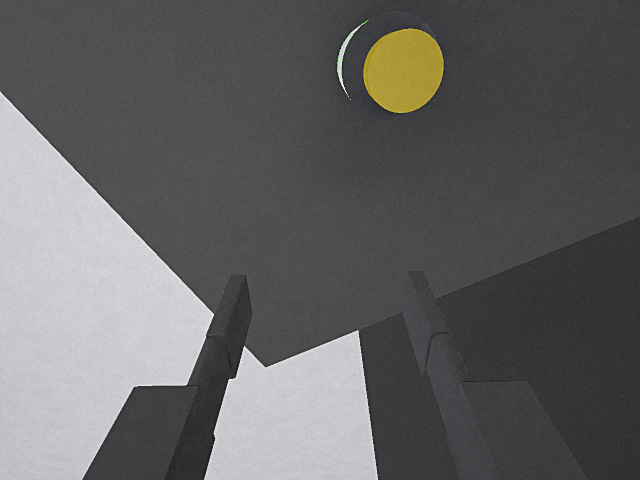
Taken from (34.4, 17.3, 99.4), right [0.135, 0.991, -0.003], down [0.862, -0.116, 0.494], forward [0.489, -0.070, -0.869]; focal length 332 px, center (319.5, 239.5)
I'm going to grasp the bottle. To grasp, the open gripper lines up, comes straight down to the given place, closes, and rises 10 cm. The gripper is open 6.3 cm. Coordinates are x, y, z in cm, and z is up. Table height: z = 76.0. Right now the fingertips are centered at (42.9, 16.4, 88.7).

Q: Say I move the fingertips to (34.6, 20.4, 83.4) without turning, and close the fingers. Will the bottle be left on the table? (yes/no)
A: no

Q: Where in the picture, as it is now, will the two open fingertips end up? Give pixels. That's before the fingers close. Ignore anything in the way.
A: (318, 47) and (470, 42)

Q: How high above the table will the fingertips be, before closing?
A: 7.4 cm

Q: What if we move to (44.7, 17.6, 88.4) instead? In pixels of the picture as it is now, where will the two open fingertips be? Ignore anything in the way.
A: (287, 320) and (430, 317)

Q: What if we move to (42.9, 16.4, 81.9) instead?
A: (271, 220) and (378, 218)

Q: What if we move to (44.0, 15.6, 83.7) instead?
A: (257, 253) and (370, 250)

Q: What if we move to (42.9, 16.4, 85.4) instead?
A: (262, 252) and (389, 249)

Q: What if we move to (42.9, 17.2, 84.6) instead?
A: (280, 242) and (403, 239)

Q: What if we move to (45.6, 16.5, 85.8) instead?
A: (274, 298) and (394, 296)

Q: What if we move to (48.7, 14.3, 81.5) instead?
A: (259, 297) and (350, 295)

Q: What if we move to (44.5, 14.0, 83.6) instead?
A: (232, 262) and (342, 260)
